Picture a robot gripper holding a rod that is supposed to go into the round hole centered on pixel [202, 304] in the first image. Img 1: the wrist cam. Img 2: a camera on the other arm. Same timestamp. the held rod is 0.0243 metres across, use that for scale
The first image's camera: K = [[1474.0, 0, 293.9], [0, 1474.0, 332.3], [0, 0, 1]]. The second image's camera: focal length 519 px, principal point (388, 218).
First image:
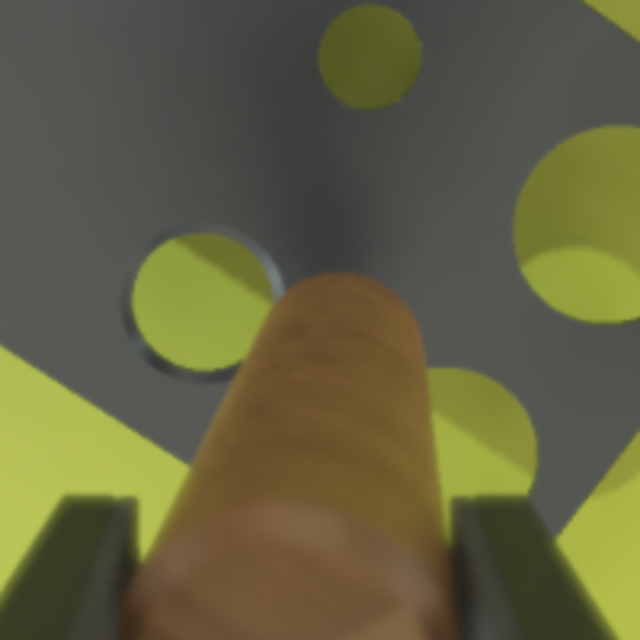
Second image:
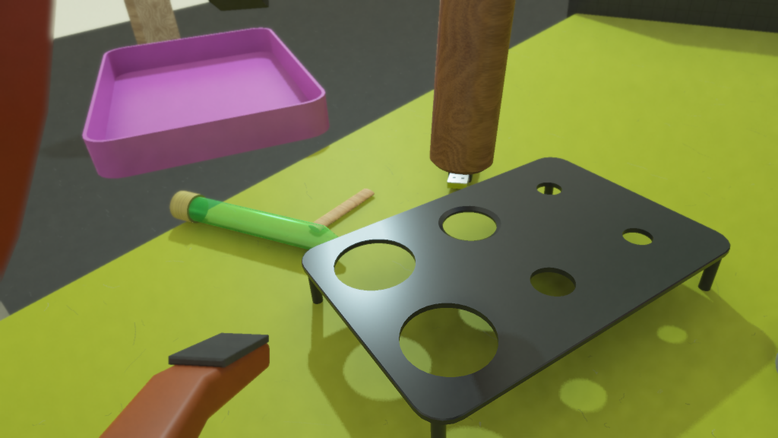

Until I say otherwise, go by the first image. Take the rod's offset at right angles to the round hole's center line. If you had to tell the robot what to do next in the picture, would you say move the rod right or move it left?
I'd say move it left.

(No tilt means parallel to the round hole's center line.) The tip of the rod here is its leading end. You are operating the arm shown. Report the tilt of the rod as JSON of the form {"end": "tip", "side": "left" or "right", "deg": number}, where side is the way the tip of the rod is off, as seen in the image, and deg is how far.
{"end": "tip", "side": "right", "deg": 3.6}

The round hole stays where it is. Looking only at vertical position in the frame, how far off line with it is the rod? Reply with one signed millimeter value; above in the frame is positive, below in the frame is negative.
+2.1 mm

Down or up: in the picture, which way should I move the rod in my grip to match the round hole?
down

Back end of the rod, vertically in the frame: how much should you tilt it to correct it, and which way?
3.3°, down

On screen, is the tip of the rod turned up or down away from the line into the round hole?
down
